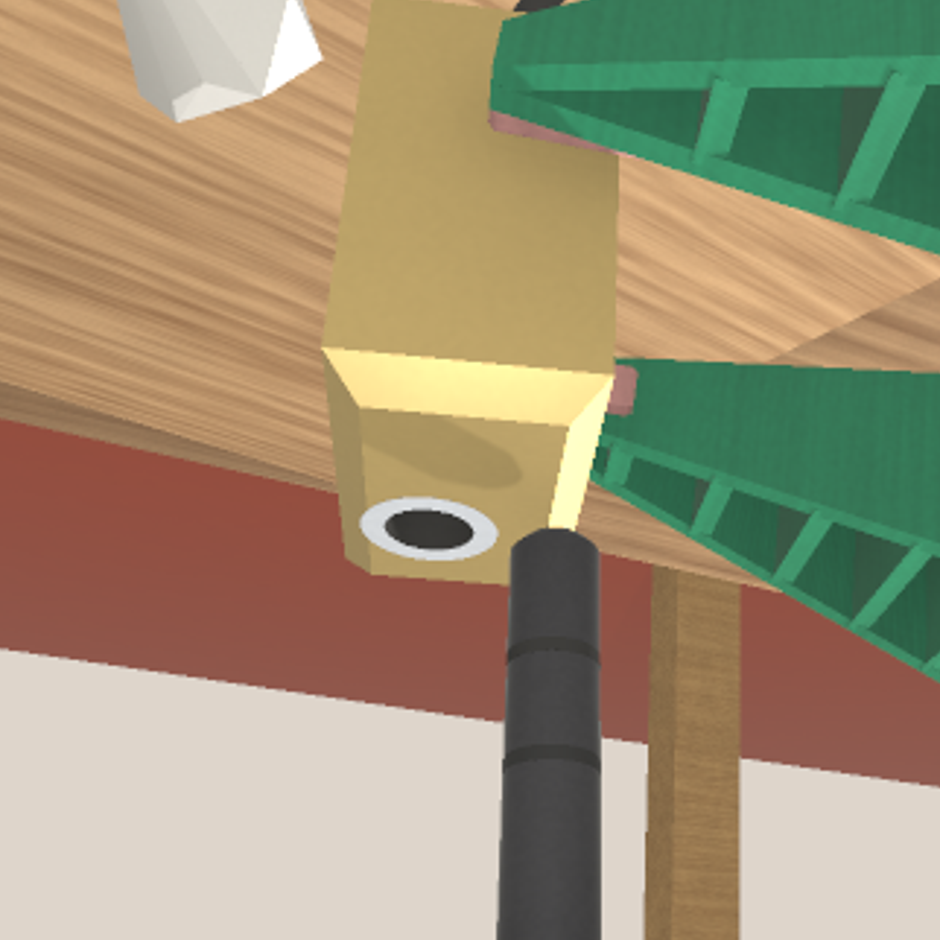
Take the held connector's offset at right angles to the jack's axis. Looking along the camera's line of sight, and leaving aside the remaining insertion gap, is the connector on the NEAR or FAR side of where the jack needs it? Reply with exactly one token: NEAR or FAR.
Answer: NEAR
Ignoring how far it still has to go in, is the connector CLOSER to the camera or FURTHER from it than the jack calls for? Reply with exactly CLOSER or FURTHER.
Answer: CLOSER
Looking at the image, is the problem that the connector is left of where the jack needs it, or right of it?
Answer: It's right of it.
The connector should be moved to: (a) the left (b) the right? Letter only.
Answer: a
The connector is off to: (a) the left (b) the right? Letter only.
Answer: b
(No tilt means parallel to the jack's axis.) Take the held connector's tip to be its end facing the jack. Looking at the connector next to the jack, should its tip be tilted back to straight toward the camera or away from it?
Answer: Its tip should be tilted back toward the camera.
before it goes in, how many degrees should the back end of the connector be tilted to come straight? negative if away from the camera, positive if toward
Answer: -4°
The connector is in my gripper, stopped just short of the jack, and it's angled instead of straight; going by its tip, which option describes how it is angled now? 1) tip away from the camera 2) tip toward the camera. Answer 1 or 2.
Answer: 1
